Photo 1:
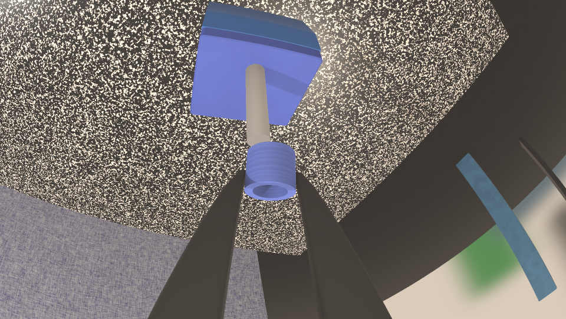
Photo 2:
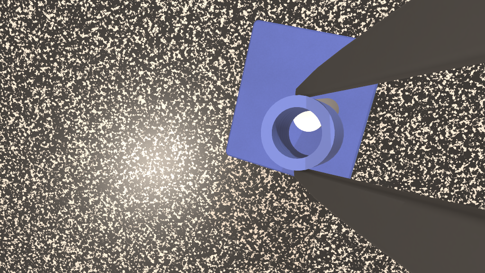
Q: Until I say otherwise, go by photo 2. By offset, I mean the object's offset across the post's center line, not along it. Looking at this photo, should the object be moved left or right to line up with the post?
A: It should be moved left.
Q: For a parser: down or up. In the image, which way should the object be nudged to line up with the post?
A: up
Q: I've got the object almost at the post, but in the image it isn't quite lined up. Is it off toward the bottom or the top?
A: bottom
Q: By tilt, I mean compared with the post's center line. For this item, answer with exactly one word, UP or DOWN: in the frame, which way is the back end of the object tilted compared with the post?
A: UP
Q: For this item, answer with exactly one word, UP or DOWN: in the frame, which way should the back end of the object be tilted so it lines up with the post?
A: DOWN
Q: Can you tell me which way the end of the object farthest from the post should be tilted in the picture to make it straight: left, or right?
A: Right
